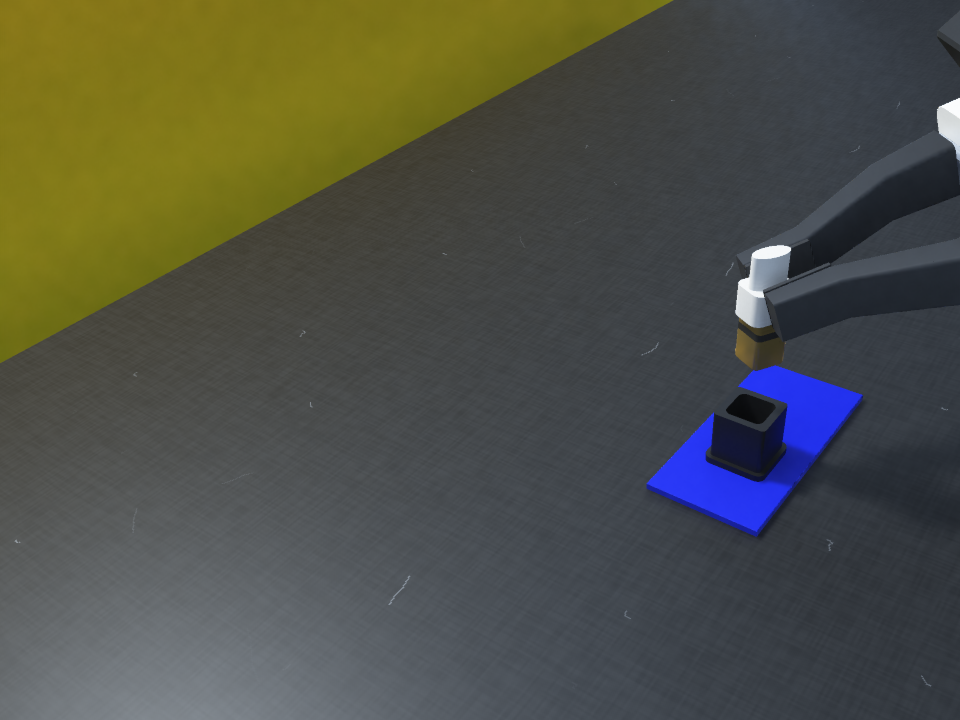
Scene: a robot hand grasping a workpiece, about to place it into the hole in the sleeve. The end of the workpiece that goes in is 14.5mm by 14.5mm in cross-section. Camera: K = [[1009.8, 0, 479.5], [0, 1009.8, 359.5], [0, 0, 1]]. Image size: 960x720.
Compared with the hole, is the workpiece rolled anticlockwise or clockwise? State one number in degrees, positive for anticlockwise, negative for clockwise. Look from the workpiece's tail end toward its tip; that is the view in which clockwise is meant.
-28.9

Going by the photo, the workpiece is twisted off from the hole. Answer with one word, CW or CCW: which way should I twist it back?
CCW

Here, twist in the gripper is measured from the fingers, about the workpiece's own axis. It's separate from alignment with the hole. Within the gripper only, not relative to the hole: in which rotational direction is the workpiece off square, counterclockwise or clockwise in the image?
Counterclockwise

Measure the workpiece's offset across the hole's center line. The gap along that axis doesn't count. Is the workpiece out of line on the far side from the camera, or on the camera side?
On the far side from the camera, 1.9 mm.

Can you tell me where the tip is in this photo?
(758, 358)

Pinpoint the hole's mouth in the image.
(750, 408)

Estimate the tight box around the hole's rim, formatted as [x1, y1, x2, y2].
[723, 392, 778, 425]

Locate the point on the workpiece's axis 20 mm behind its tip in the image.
(763, 316)

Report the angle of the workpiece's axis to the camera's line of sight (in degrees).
56.6

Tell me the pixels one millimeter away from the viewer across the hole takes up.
1.4

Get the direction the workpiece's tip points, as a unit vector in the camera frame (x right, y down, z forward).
[0.05, 0.83, 0.56]

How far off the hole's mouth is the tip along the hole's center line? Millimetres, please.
23.9 mm

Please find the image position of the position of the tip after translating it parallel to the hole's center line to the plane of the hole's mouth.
(753, 406)
